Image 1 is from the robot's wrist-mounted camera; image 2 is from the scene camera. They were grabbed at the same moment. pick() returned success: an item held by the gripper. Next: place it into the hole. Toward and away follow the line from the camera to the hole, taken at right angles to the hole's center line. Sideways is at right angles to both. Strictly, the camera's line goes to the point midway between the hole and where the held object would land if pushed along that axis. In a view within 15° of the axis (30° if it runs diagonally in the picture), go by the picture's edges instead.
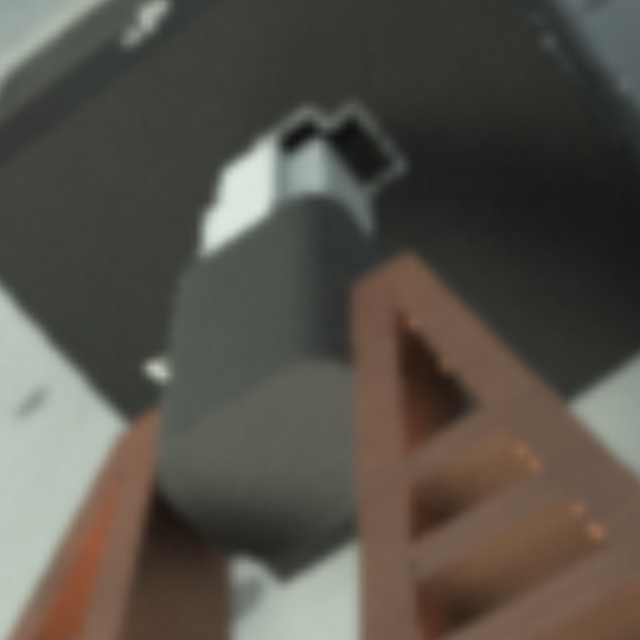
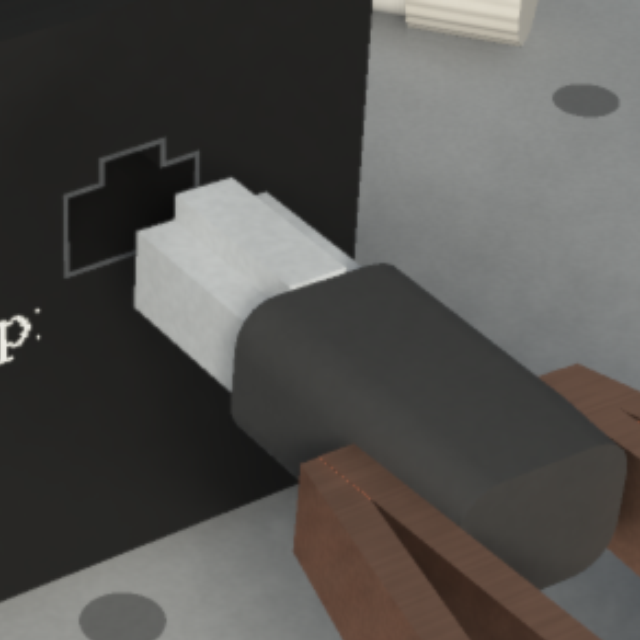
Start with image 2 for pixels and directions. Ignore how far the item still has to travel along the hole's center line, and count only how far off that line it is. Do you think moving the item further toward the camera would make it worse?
Yes

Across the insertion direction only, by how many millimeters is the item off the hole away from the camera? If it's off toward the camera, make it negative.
-4 mm

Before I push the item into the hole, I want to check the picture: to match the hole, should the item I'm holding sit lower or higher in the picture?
lower

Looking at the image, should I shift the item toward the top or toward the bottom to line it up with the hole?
Shift it toward the bottom of the image.

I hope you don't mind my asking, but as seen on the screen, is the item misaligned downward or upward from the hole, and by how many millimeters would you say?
Upward, 1 mm
